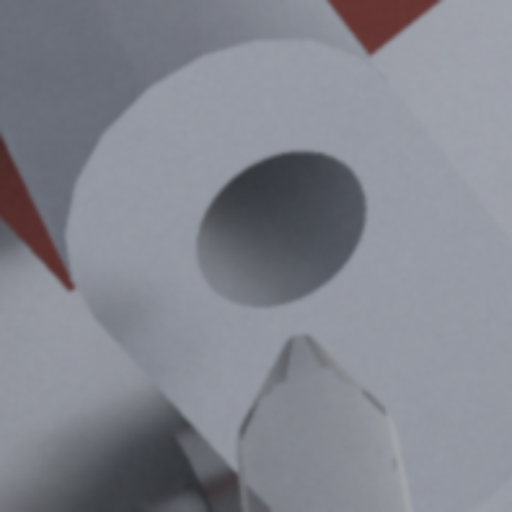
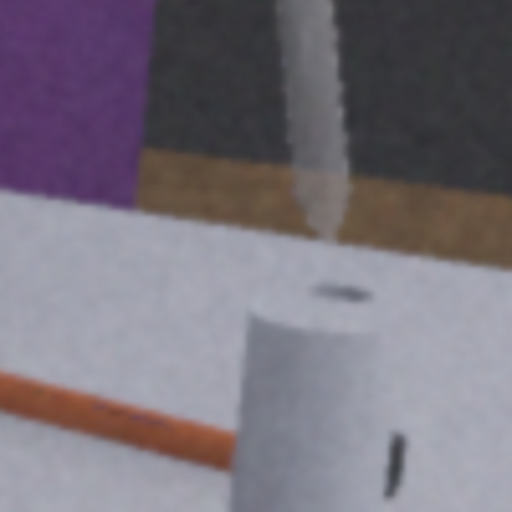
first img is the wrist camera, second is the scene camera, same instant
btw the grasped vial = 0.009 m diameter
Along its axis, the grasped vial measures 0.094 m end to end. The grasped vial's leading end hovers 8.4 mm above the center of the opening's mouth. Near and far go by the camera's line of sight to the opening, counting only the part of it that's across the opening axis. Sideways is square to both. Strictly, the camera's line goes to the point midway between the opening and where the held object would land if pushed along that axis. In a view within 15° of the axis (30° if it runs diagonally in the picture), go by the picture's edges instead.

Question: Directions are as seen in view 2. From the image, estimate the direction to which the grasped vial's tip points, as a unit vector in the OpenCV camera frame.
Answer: [0.10, 1.00, 0.02]

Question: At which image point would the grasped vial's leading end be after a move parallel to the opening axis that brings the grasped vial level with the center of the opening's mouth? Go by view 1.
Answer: (249, 263)

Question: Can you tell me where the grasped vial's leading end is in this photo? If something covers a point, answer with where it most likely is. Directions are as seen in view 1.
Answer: (301, 350)

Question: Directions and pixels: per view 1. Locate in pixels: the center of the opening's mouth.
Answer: (282, 230)

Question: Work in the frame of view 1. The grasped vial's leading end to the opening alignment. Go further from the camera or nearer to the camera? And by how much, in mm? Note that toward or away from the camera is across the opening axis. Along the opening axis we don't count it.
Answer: 1 mm nearer

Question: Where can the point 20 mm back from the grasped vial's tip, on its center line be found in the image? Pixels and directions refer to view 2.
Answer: (315, 121)

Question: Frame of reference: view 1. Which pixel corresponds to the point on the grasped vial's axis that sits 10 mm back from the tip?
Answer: (320, 469)

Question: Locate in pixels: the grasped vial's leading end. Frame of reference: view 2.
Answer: (327, 241)

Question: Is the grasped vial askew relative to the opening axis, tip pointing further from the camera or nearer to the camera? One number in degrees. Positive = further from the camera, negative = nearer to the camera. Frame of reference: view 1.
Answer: +9

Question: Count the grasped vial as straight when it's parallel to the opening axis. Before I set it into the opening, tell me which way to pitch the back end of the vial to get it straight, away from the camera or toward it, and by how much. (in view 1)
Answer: Away from the camera by 9°

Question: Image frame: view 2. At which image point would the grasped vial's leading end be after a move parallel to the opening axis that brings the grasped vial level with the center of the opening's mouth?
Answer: (322, 291)

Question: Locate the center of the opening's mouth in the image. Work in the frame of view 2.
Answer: (339, 292)

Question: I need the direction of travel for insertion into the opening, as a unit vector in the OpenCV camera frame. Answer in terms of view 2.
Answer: [-0.12, 0.97, 0.21]

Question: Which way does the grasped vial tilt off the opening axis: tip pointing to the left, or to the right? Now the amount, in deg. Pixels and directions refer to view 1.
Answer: 14 degrees right

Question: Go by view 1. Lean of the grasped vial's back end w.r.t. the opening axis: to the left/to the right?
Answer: Left

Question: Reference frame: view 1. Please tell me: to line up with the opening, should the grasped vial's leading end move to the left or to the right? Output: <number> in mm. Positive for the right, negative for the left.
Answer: +3

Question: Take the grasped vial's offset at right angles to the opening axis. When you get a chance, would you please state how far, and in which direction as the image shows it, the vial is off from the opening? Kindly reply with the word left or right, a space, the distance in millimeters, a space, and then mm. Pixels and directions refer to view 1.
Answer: left 3 mm

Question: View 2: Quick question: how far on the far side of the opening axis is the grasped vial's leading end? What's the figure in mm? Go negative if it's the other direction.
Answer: 0
